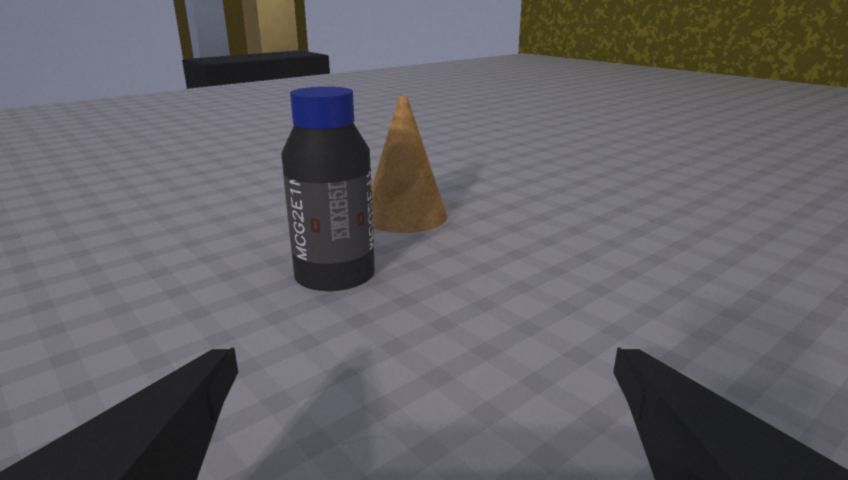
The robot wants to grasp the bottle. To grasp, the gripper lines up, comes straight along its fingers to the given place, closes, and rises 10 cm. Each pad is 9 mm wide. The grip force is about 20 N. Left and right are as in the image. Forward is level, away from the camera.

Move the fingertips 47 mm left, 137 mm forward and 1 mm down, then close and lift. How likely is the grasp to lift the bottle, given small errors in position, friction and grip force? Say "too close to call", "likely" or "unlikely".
likely

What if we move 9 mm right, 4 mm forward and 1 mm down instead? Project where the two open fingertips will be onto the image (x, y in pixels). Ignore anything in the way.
[273, 354] and [641, 354]

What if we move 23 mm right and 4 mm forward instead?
[319, 352] and [689, 352]

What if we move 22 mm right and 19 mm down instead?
[321, 412] and [682, 412]

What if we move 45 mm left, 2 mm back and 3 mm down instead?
[76, 373] and [455, 374]

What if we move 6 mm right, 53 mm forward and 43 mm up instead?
[284, 161] and [601, 161]

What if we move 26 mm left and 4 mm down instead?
[146, 370] and [521, 371]

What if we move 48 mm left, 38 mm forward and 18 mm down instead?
[140, 339] and [440, 339]

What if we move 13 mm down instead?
[242, 395] and [609, 395]
